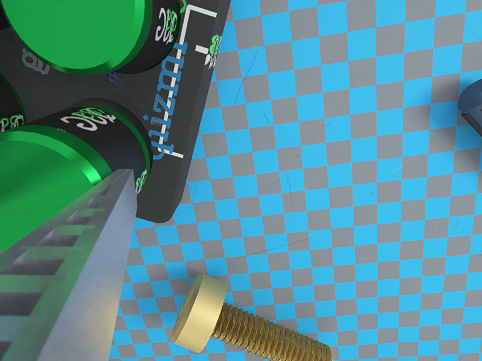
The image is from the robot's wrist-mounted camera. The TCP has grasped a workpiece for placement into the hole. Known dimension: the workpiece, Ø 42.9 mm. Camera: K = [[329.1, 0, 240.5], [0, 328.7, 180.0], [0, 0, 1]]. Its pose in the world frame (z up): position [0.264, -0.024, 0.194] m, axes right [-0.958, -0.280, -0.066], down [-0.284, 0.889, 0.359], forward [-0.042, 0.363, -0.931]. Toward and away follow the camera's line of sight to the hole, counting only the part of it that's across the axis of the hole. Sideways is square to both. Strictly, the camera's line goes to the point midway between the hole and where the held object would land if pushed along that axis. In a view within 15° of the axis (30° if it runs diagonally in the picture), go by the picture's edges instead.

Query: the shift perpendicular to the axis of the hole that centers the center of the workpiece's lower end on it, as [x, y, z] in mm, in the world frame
[4.7, 2.6, 0.0]

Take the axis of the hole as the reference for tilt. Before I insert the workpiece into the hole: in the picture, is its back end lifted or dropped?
Dropped

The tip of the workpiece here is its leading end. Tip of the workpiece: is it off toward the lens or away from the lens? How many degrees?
Away from the lens, 2°

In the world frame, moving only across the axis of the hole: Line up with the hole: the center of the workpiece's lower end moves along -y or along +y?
+y

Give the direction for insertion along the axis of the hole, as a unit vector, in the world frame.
[0.00, 0.00, -1.00]

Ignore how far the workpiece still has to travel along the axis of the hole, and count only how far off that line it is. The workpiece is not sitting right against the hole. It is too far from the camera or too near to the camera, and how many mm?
Too near to the camera, by 5 mm.

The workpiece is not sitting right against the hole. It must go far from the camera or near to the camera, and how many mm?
Far from the camera, by 5 mm.

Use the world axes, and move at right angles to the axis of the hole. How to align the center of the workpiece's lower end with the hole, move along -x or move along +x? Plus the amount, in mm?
+x, 5 mm
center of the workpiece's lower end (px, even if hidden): (98, 157)
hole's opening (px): (103, 149)
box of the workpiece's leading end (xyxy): [49, 109, 145, 199]
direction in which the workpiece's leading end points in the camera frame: [0.00, -0.38, 0.93]
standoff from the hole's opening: 15 mm
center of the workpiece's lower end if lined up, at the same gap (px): (86, 159)
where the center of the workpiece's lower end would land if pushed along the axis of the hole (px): (113, 147)
